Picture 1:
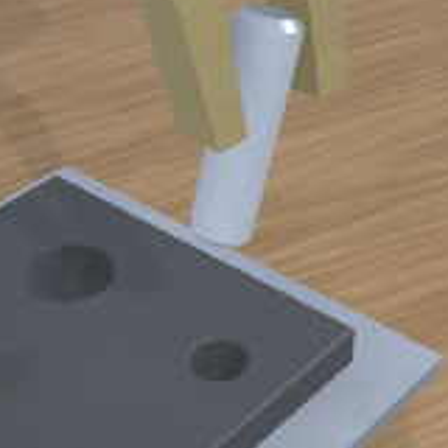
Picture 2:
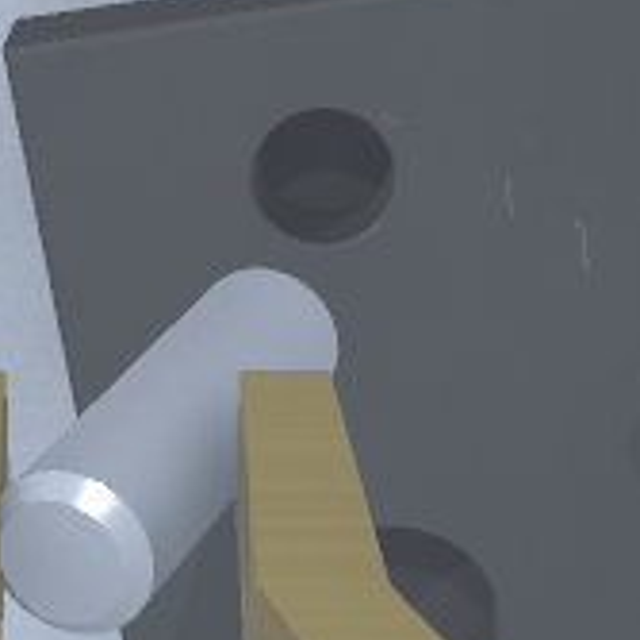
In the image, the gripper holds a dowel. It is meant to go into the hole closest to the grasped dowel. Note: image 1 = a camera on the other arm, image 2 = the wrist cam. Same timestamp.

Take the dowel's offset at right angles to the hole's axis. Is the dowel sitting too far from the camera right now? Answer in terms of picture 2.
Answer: Yes
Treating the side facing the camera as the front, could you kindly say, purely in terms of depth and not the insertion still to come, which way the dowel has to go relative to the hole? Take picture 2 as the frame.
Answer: Toward the front
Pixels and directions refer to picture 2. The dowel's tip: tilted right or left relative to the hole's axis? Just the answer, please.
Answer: Right
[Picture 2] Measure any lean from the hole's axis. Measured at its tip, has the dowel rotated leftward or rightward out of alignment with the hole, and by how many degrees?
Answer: Rightward, 17.8°
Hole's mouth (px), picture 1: (218, 359)
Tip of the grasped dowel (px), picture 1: (218, 236)
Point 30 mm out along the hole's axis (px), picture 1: (213, 238)
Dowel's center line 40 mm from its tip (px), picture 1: (270, 18)
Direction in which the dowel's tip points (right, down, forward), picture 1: [-0.22, 0.81, 0.54]
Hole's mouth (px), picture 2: (324, 179)
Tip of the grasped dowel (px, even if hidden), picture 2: (272, 333)
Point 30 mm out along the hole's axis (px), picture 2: (319, 312)
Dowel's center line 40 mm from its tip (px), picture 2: (66, 557)
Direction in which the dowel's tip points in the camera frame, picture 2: [0.39, -0.42, 0.82]
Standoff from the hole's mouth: 27 mm
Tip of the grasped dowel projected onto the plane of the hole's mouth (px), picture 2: (281, 212)
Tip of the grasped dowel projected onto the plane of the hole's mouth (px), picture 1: (222, 343)
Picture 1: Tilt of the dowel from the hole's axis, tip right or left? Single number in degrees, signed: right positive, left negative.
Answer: -14.2
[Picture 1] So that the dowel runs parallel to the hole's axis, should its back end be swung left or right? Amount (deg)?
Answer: Left, 14.2°
